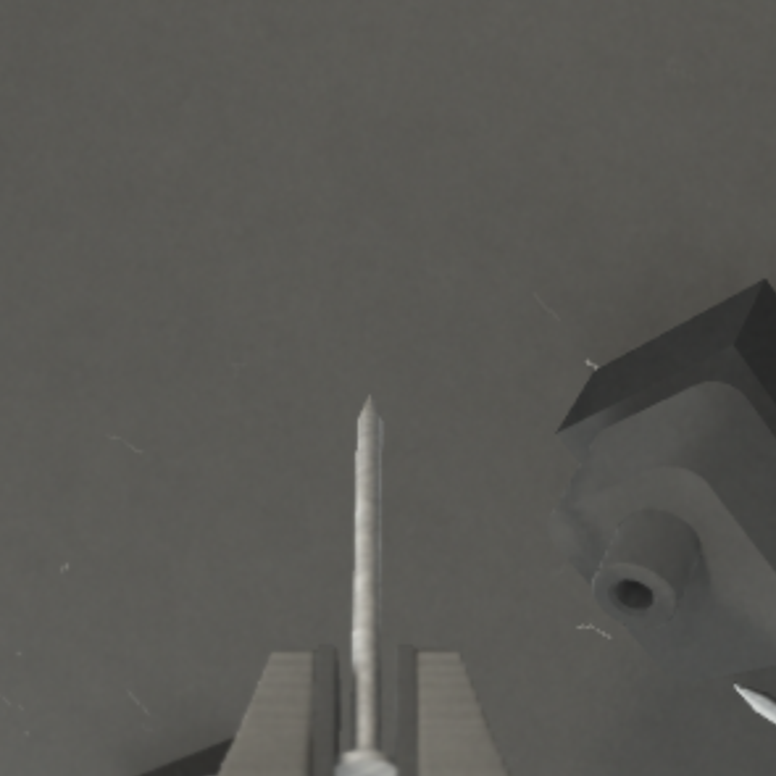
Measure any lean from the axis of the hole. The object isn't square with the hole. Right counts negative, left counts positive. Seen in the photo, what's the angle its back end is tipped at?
-27°

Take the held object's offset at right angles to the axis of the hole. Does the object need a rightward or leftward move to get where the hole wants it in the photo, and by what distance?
Rightward, 44.6 mm

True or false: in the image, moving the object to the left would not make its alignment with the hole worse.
False

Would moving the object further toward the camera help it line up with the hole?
No

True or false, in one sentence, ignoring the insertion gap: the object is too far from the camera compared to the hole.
False, it is not too far from the camera.

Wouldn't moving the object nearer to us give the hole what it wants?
No
